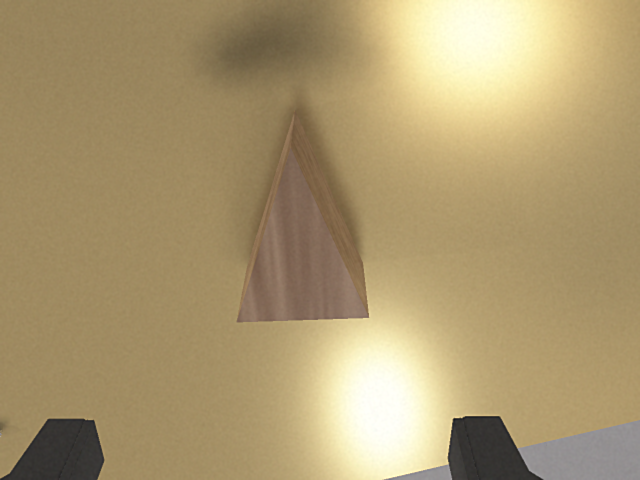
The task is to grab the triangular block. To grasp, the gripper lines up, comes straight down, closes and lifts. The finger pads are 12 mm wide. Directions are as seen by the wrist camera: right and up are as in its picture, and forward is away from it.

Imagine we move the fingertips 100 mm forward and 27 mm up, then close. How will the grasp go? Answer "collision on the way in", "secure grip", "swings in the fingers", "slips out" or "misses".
misses

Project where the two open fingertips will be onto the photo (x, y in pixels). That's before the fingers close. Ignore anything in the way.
(198, 277) and (393, 276)
